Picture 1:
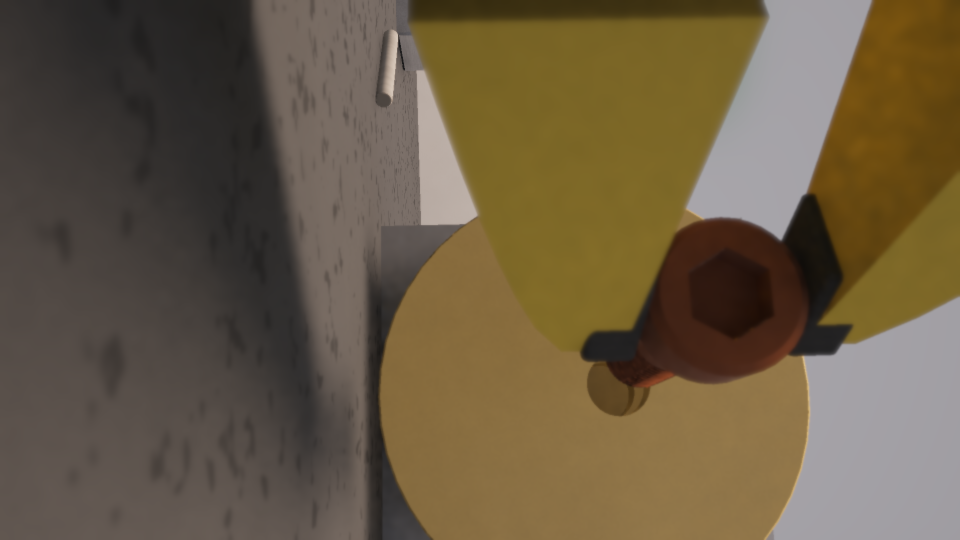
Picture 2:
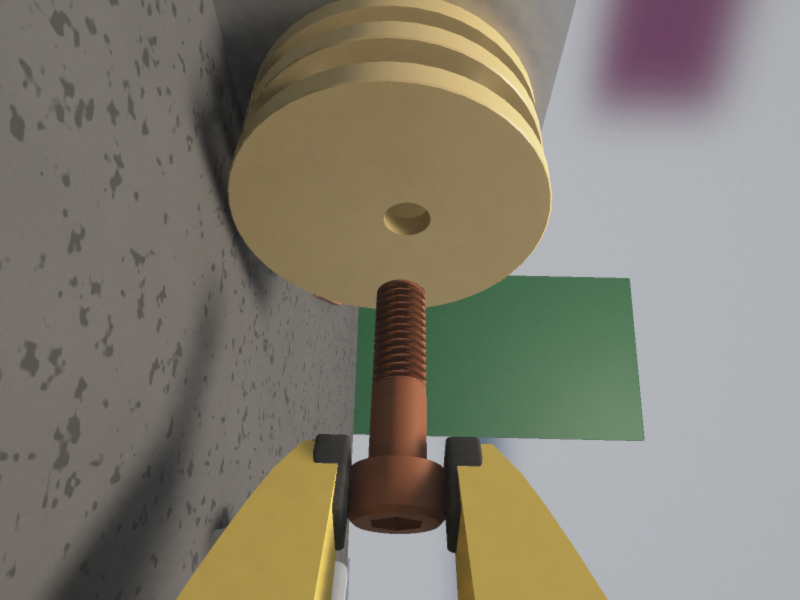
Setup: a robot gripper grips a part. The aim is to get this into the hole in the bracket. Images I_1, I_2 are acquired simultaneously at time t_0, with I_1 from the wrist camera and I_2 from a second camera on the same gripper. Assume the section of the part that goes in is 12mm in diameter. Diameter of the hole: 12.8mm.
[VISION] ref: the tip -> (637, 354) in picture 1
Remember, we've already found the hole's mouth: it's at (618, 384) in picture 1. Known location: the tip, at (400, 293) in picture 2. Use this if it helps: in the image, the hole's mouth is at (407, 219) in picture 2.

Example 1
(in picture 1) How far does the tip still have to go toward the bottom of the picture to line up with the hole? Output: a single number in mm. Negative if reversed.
+2.5

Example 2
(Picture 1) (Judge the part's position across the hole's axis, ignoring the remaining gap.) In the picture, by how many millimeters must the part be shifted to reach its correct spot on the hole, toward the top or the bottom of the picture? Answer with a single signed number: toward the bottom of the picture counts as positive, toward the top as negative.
+2.5 mm

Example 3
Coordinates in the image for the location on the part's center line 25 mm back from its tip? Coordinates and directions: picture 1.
(672, 331)

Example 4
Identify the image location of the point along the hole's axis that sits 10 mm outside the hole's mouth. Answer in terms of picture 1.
(627, 378)

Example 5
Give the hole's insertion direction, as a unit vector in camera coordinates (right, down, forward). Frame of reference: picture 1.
[-0.02, 0.22, 0.97]

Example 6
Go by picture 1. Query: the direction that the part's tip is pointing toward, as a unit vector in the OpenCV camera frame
[-0.03, 0.22, 0.97]

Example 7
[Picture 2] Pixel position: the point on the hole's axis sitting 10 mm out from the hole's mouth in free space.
(406, 247)

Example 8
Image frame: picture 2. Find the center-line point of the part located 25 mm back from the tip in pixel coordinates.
(398, 387)

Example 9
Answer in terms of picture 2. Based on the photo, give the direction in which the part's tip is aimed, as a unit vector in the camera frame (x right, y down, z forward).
[0.02, -0.82, 0.57]

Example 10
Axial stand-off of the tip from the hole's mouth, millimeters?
26.5 mm

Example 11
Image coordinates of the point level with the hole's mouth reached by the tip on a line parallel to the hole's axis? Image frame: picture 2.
(402, 212)

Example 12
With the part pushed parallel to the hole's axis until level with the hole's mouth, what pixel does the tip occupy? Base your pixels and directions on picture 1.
(611, 371)

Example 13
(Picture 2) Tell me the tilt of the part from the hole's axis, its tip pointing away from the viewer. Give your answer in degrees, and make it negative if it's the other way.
0

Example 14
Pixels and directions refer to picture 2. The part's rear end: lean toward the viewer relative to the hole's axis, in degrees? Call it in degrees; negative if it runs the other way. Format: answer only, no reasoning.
0
